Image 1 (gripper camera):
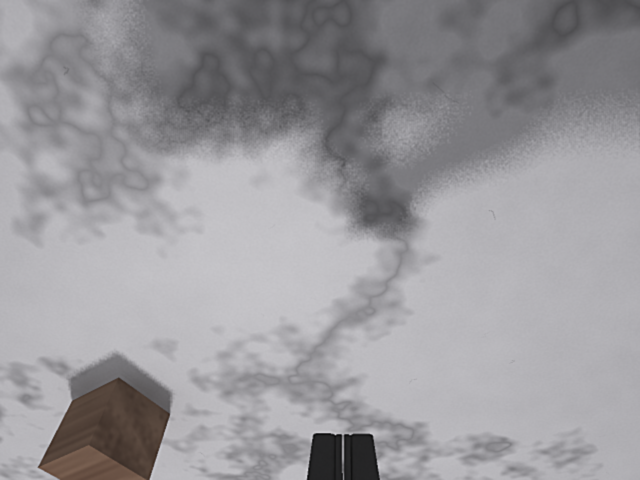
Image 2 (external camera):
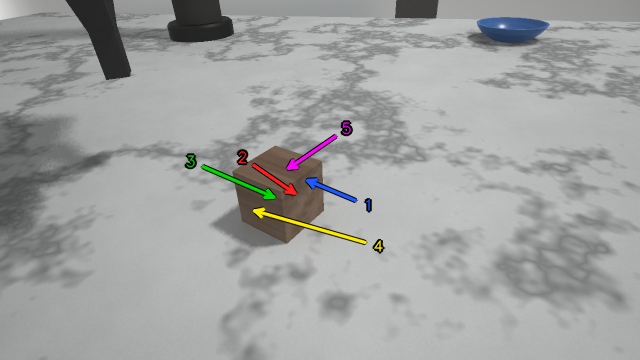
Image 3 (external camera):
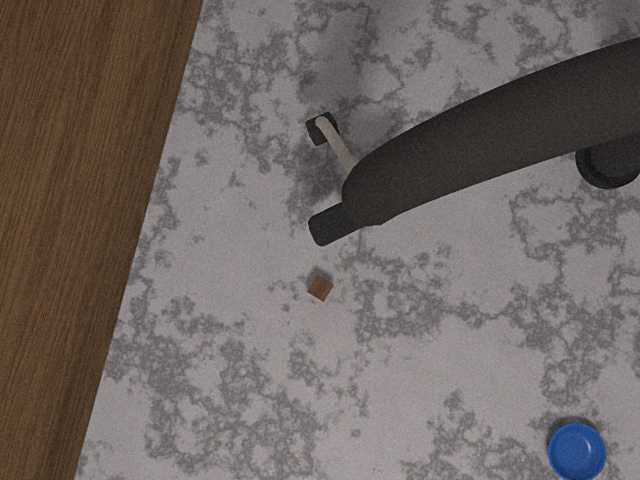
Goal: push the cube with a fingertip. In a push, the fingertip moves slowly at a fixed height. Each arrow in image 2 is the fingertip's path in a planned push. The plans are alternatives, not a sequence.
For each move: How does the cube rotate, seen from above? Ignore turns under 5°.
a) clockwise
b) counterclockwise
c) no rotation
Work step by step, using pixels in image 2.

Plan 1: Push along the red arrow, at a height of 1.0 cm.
Center of mass: (280, 192)
Path: (253, 165) to (294, 193)
Looking along the push, its line passes 0.7 cm left of the center of mass.
Pushing on the left turns it clockwise.
Answer: a

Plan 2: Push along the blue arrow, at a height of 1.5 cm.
Center of mass: (280, 192)
Path: (355, 200) to (307, 180)
Looking along the push, its line passes 1.2 cm right of the center of mass.
Pushing on the right turns it counterclockwise.
Answer: b
